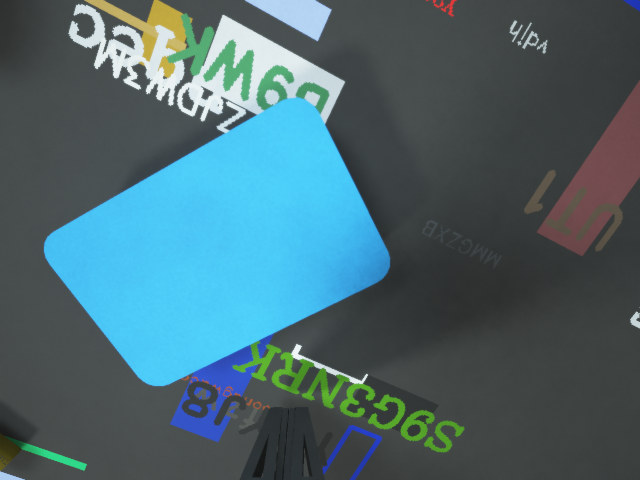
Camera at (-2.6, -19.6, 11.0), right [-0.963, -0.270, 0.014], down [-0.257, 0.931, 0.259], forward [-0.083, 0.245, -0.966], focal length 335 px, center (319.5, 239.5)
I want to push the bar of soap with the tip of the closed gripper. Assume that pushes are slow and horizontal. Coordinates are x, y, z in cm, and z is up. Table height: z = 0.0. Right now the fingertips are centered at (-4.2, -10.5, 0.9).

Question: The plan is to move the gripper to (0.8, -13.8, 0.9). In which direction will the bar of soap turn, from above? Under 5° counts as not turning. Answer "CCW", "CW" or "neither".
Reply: CW

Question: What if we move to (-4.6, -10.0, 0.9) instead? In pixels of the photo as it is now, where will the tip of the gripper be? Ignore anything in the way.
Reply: (297, 426)

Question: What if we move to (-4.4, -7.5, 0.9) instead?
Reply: (276, 475)

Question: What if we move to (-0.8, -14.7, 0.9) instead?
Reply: (219, 286)

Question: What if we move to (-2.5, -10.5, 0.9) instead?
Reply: (244, 403)
